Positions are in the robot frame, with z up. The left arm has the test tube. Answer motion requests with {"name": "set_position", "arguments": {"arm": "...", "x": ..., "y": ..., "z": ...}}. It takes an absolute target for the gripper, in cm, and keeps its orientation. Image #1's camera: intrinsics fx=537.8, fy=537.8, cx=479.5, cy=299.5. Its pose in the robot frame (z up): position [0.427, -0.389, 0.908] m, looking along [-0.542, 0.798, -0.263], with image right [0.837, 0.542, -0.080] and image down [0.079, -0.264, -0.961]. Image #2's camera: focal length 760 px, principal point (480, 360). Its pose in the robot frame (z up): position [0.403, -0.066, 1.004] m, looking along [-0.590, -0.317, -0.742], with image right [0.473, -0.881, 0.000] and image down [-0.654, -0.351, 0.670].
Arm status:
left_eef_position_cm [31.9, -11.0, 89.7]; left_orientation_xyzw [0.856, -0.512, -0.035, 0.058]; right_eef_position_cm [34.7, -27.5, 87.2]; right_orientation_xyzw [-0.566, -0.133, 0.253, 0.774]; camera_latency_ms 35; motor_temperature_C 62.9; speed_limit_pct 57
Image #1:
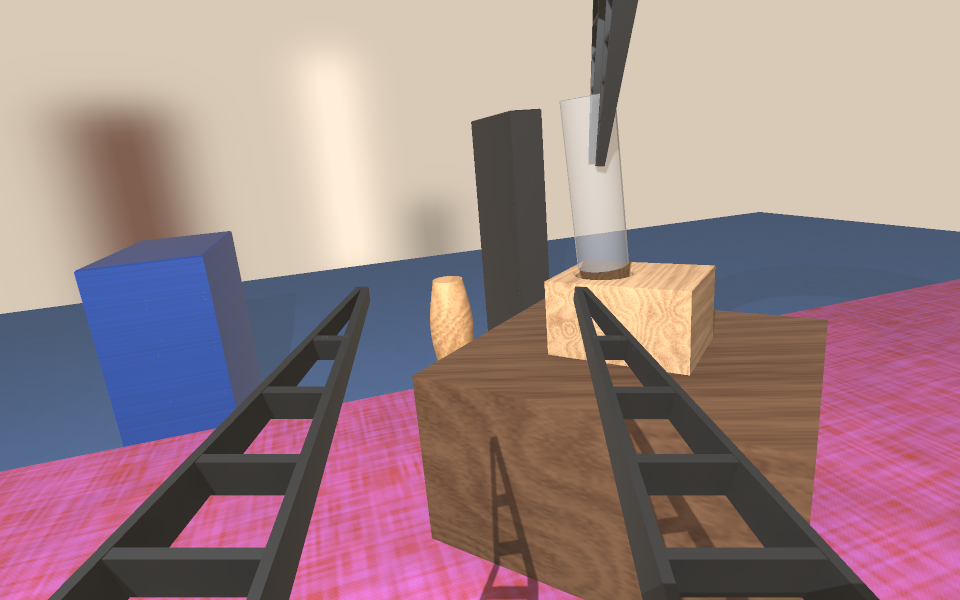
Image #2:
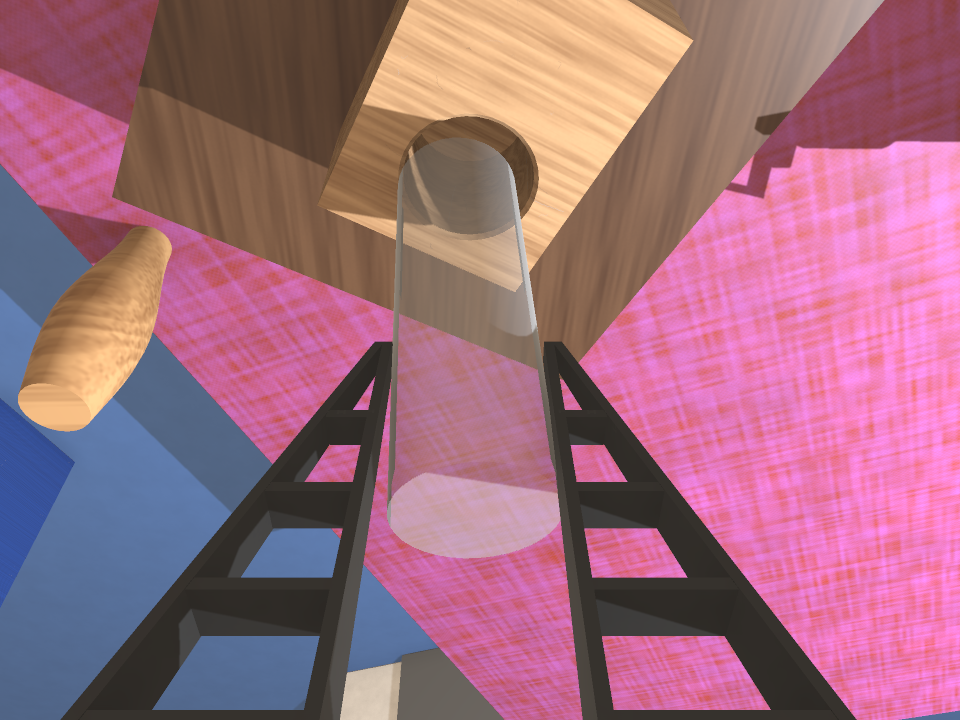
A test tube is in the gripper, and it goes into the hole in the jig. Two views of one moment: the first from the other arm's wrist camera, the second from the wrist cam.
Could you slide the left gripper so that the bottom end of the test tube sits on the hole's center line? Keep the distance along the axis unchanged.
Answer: {"name": "set_position", "arguments": {"arm": "left", "x": 32.1, "y": -11.2, "z": 89.7}}
